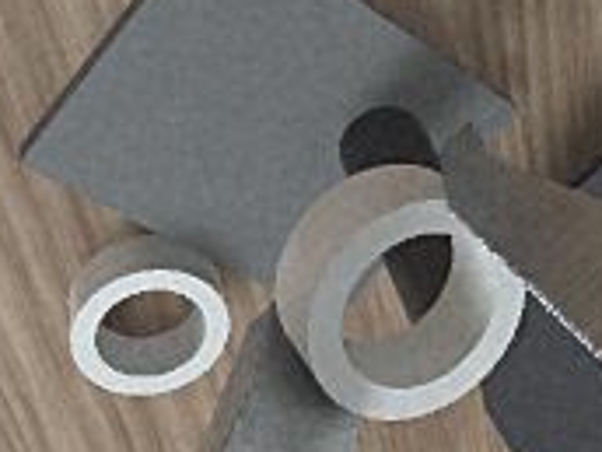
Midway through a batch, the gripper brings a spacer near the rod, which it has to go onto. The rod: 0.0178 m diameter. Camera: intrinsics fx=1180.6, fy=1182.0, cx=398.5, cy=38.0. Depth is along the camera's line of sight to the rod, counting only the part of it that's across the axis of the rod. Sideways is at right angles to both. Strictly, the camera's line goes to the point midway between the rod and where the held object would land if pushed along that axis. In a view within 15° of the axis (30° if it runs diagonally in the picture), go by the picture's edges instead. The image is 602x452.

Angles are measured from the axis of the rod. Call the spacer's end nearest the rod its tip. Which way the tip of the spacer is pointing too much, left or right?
It points too much to the left.
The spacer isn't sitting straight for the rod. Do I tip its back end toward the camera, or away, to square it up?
Away
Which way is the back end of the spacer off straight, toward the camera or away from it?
Toward the camera, by 5°.
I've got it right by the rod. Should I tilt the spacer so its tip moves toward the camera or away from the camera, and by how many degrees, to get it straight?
Tip toward the camera, 5°
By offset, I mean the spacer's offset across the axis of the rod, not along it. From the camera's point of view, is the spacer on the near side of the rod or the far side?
The near side.
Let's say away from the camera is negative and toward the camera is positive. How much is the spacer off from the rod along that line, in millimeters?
+29 mm
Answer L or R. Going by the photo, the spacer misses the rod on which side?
L
